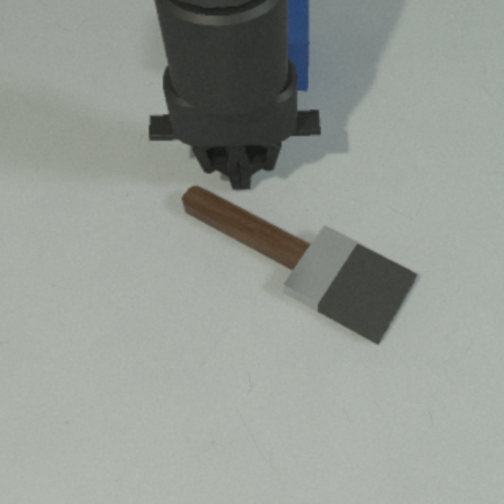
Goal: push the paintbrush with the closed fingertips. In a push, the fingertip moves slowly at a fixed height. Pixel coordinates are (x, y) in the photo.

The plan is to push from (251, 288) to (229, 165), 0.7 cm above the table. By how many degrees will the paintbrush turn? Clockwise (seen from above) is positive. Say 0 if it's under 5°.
26
